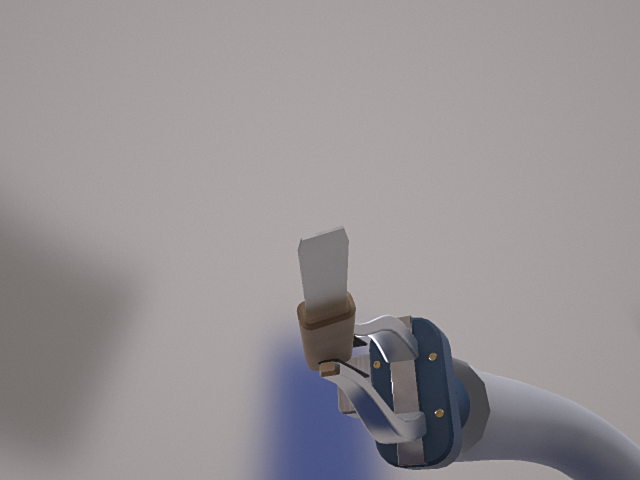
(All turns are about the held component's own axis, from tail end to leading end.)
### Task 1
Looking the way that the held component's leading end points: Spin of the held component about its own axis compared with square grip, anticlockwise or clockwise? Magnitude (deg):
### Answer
Clockwise, 16.6 degrees
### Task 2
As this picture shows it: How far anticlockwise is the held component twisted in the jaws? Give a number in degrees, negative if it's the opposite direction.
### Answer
+16.6
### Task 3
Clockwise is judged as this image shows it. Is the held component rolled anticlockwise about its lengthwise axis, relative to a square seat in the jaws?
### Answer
Yes
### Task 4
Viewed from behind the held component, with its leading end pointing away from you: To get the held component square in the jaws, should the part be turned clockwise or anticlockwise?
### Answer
Anticlockwise
